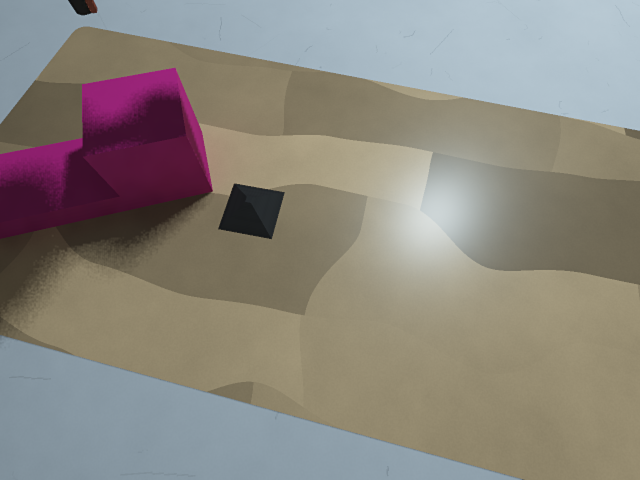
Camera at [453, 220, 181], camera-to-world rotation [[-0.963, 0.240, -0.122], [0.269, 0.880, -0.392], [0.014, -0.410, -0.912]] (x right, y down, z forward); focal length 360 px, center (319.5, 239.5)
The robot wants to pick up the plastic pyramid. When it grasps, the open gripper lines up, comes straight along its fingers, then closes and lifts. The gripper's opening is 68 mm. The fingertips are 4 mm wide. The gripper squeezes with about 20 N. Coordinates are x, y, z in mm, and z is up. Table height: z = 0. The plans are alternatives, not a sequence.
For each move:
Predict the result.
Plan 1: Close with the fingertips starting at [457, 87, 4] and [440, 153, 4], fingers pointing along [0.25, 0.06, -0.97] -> It slips out of the fingers as they lift.
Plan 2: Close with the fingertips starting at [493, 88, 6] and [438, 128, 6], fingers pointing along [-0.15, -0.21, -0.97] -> A finger hits the stepped block on the way in.
